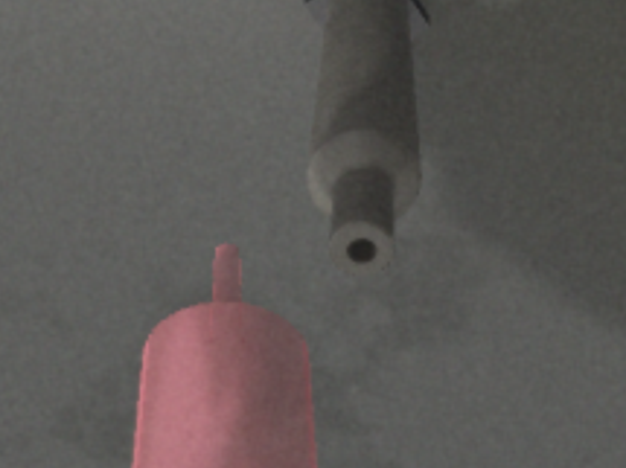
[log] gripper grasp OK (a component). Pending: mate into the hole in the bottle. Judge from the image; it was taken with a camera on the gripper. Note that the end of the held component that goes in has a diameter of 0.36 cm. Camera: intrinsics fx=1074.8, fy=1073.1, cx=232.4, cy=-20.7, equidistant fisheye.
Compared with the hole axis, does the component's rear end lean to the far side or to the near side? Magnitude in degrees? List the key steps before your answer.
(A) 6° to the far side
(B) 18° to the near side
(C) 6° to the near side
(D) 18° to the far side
If it were straight, the component would be seen about 34° from end-on
It's seen about 40° from end-on
Its rear end leans 40 - 34 = 6° to the far side, so its tip points to the near side
Answer: A
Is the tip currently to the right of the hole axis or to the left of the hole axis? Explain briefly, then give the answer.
Tip at (227, 252), hole at (361, 250)
Gap along the axis ≈ 24.3 mm
Pushed straight in, it lands at (249, 157)
Its miss has a component of 123.0 px left
Scale that way ≈ 7.04 px/mm
Offset = 123.0 / 7.04 = 17.5 mm
Answer: left
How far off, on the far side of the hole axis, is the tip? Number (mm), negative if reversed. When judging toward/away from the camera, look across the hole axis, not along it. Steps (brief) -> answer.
Tip at (227, 252), hole at (361, 250)
Gap along the axis ≈ 24.3 mm
Pushed straight in, it lands at (249, 157)
Its miss has a component of 80.3 px to the near side
Scale that way ≈ 5.99 px/mm
Offset = 80.3 / 5.99 = 13.4 mm
Answer: -13.4
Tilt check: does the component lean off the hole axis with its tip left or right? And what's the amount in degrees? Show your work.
Tip at (227, 252)
30 mm back along its center line: (225, 444)
If it were straight, that would be at (187, 419)
The difference has a component of 39.2 px right
At about 10.28 px/mm, that's 39.2 / 10.28 = 3.8 mm
Its rear end leans asin(3.8 / 30) = 7° that way, so its tip points left
Answer: left, 7°
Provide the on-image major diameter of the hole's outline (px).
30 px
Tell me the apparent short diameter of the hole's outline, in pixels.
25 px
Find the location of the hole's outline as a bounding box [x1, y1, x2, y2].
[346, 238, 376, 263]
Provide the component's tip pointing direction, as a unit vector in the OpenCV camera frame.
[0.00, -0.43, 0.90]
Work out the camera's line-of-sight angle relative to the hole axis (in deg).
33°
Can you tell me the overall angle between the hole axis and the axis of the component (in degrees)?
9°
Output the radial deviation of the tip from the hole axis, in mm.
22.0 mm
